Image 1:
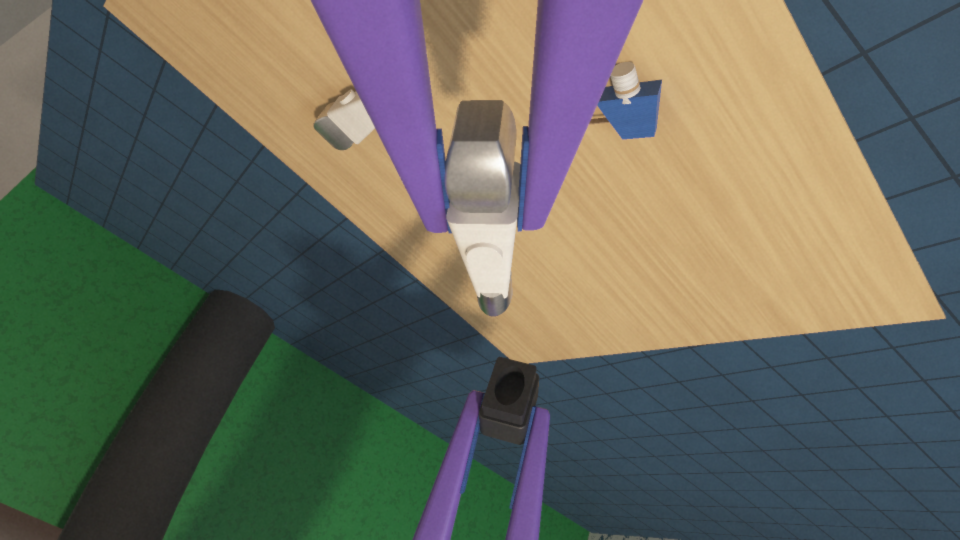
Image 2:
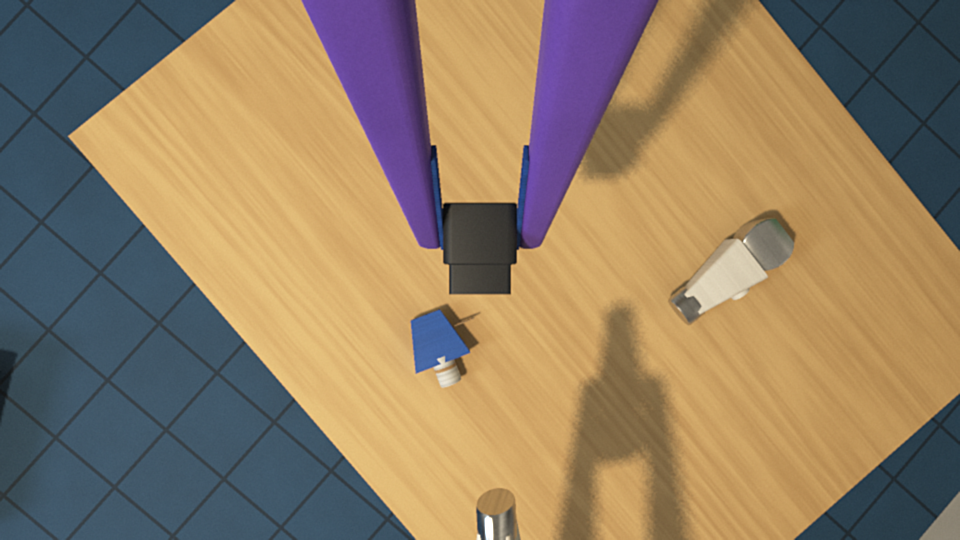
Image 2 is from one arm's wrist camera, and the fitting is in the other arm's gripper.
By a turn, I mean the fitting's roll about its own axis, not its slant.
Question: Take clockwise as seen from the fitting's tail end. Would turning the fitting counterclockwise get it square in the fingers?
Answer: yes
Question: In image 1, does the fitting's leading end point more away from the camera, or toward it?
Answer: away
